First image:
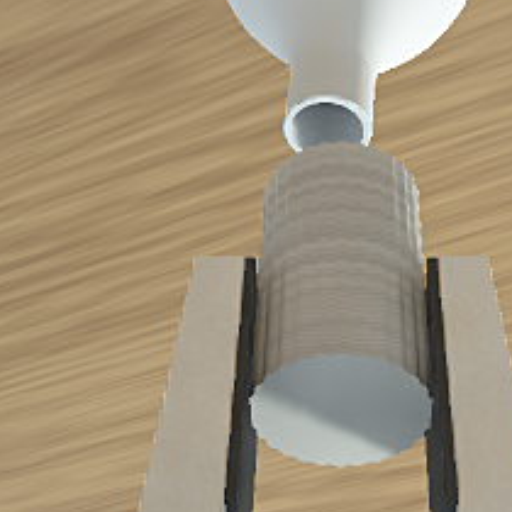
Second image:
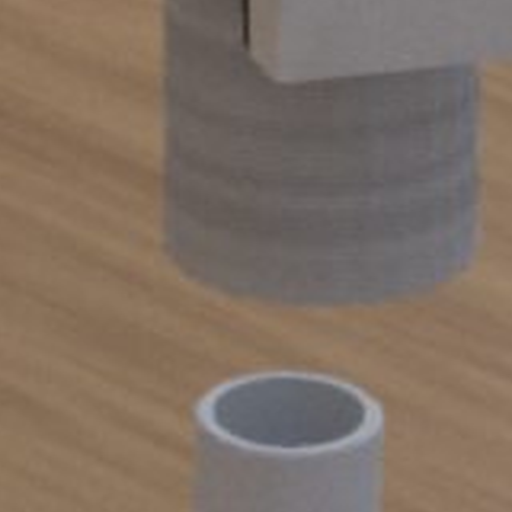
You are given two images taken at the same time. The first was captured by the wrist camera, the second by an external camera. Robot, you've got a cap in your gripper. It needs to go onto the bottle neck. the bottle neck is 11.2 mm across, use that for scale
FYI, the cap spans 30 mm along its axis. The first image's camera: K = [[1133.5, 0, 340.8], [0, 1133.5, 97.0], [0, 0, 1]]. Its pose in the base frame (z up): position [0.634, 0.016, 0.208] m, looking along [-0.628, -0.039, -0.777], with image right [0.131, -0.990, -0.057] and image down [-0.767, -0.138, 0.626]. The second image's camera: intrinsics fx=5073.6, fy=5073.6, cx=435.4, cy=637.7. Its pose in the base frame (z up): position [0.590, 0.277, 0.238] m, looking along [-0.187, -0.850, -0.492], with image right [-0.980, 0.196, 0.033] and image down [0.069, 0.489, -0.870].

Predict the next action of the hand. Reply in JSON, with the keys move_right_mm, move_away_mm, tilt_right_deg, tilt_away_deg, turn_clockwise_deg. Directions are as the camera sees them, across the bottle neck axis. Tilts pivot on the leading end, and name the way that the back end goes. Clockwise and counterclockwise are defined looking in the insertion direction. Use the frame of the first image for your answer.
{"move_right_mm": -2.5, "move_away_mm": -2.4, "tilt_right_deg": -3, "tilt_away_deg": 0, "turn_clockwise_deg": 0}

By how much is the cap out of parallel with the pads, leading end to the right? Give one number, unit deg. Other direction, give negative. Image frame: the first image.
0.0
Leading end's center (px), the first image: [340, 199]
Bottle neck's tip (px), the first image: [327, 130]
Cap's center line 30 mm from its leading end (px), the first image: [340, 409]
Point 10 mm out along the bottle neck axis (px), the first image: [321, 185]
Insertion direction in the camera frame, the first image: [0.06, -0.63, 0.78]
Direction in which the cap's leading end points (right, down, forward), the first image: [0.00, -0.63, 0.78]
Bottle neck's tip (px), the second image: [288, 412]
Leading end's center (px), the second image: [321, 246]
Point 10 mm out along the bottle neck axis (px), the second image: [292, 259]
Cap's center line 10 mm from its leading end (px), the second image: [322, 87]
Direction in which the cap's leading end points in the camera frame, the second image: [-0.01, 0.90, 0.45]
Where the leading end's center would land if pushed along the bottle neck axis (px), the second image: [318, 390]
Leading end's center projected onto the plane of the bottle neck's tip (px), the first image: [345, 146]
